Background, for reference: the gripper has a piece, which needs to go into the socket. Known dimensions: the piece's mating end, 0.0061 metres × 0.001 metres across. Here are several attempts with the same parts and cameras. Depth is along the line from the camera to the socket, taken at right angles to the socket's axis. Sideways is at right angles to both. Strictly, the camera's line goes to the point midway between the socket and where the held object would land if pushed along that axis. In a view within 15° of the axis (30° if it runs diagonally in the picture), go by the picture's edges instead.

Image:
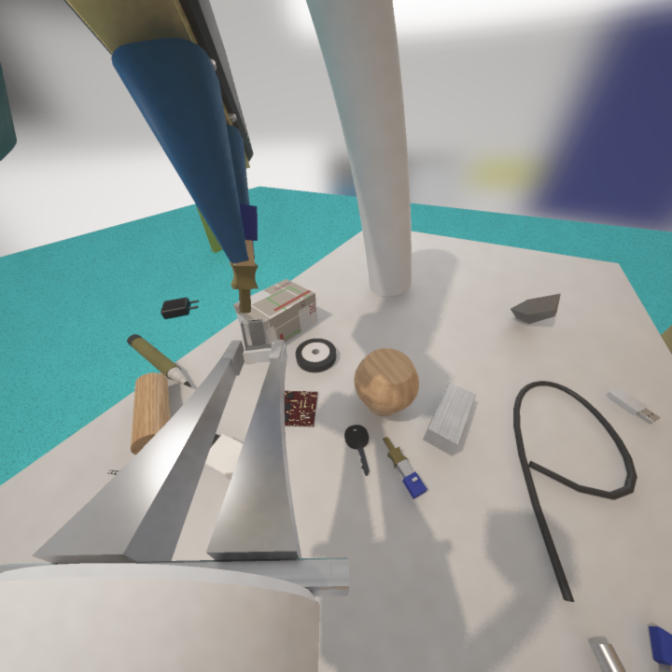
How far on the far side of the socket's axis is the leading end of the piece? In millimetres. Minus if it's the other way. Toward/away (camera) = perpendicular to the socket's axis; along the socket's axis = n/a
3.5
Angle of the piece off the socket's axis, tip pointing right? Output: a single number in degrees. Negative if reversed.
-8
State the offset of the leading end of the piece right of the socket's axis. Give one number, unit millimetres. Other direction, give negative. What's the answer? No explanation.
-4.0
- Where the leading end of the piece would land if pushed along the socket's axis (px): x=247, y=319
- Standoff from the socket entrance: 4.1 mm

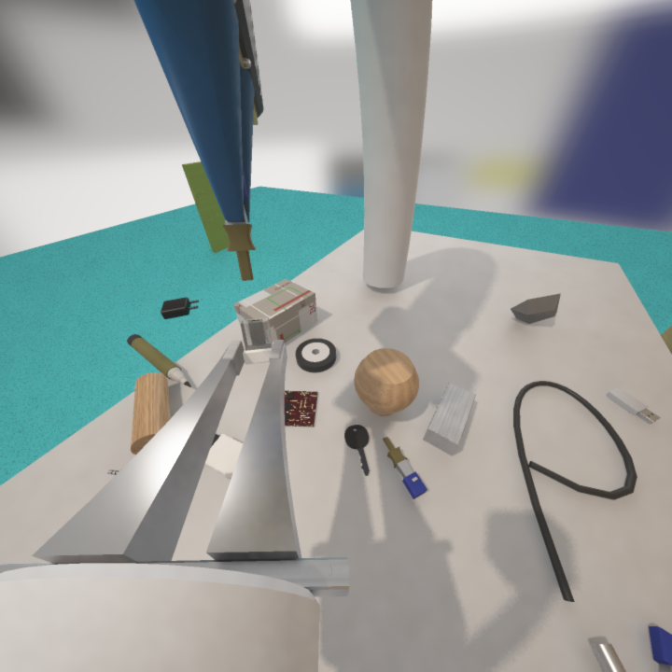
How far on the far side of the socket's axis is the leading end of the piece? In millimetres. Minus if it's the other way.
0.0
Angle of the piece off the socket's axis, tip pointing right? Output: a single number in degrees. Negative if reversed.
0
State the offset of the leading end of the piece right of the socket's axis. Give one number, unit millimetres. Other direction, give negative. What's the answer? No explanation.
0.0
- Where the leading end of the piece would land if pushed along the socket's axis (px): x=254, y=320
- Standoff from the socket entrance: 21.9 mm

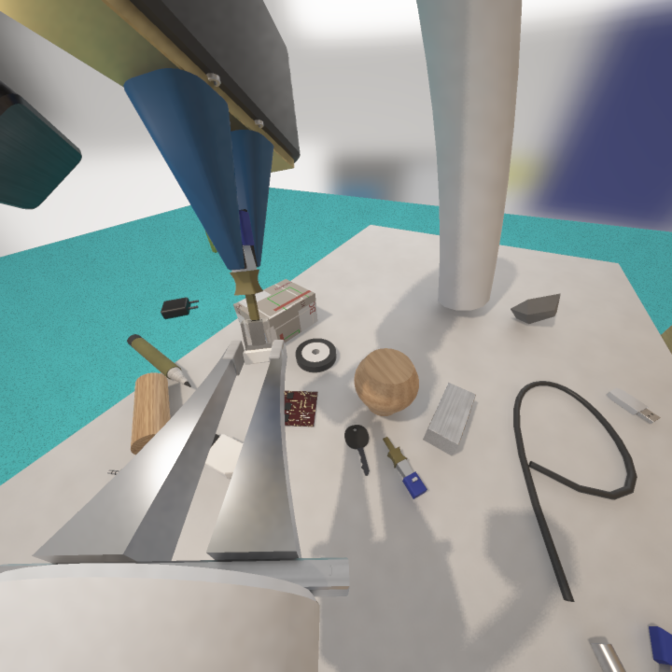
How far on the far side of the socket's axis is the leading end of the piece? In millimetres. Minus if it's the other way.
0.0
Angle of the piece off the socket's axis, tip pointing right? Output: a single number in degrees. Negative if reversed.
1
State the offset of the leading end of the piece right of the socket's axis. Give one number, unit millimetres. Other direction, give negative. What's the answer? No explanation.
0.0
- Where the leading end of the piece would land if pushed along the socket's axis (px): x=254, y=320
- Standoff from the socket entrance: 0.3 mm

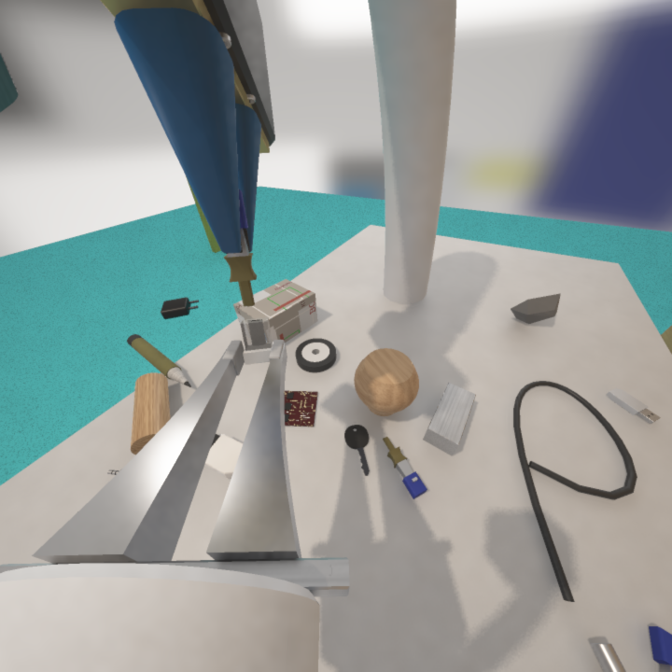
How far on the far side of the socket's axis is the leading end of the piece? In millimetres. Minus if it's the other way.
-0.2
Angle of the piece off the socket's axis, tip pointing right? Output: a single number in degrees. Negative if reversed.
1
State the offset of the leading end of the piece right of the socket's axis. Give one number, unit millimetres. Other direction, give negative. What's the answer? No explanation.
-1.5
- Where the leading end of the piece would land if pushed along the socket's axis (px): x=251, y=321
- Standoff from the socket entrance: 8.4 mm

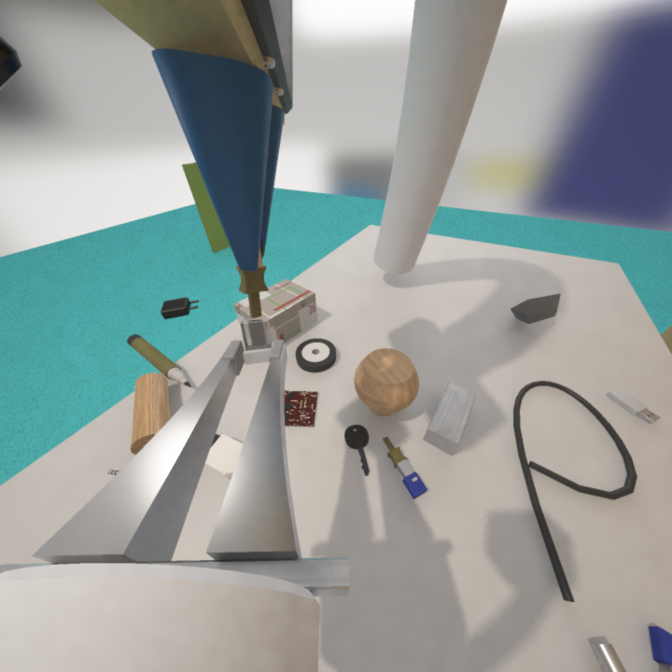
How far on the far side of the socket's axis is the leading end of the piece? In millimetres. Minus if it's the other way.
-4.7
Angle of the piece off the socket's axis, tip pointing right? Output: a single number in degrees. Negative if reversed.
-3
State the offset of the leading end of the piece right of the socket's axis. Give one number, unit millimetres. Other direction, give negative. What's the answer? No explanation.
1.4
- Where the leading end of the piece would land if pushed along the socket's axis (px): x=257, y=322
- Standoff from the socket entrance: 2.9 mm

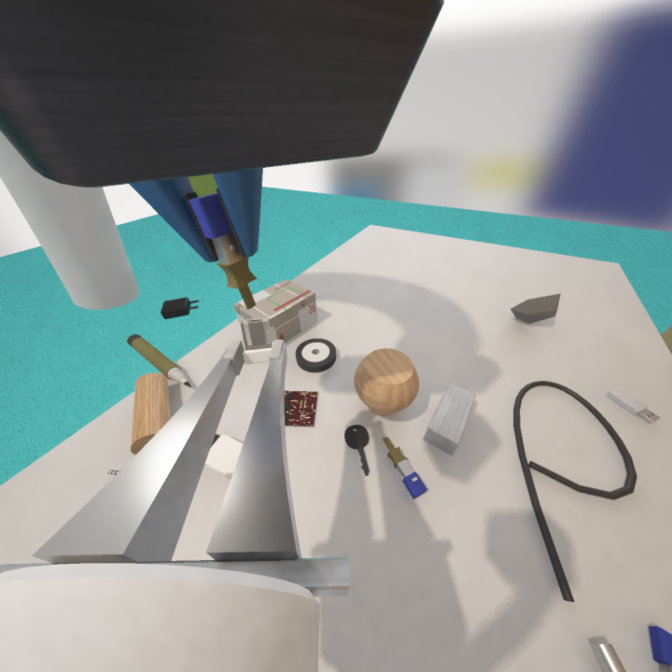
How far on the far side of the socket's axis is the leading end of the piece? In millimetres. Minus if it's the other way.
0.1
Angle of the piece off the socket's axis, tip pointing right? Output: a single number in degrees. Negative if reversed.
11
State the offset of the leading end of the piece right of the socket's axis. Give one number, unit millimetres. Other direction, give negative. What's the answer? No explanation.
0.0
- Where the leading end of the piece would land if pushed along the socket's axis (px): x=254, y=320
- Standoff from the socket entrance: 7.6 mm

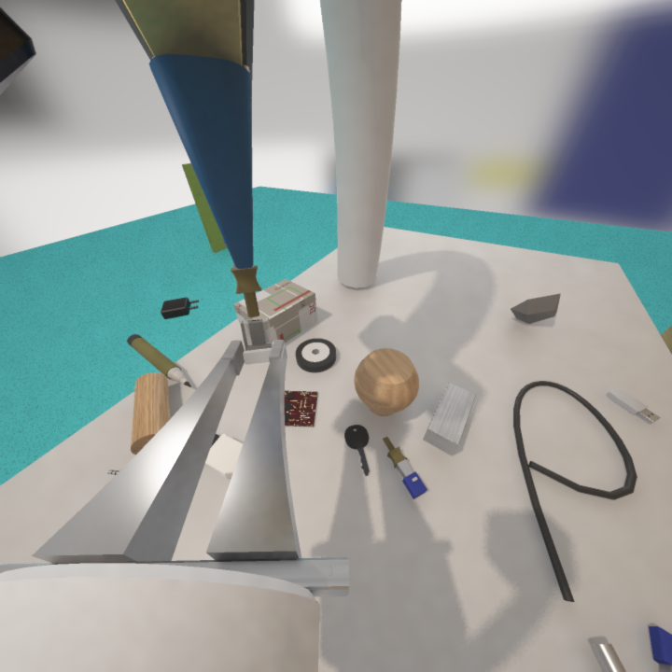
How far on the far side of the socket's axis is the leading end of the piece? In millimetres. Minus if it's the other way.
-0.2
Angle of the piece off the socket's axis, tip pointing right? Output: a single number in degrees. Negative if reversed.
1
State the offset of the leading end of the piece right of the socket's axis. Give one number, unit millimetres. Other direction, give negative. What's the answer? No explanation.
0.1
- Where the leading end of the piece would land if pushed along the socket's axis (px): x=254, y=320
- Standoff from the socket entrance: 2.1 mm

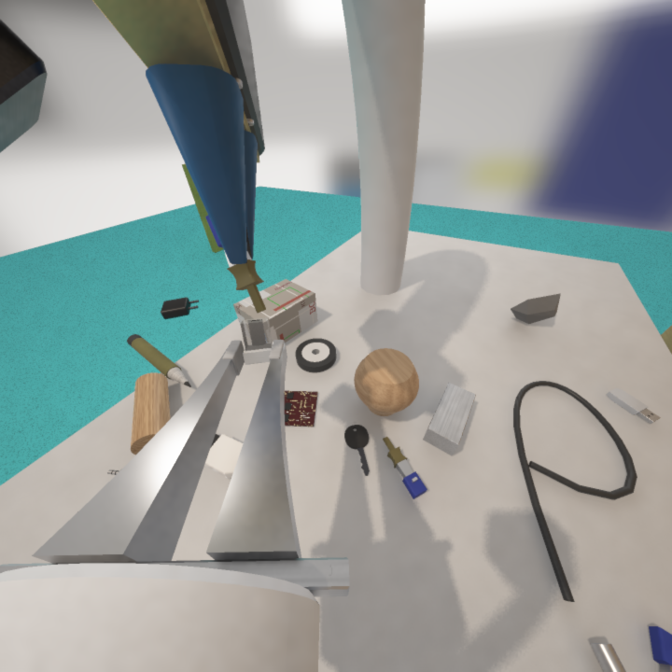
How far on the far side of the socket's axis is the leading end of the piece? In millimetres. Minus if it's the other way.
-2.2
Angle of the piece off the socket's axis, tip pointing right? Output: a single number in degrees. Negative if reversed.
13
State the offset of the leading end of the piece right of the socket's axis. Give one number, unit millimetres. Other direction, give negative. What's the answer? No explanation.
4.2
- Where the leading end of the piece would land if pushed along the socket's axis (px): x=262, y=320
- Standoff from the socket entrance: 5.1 mm
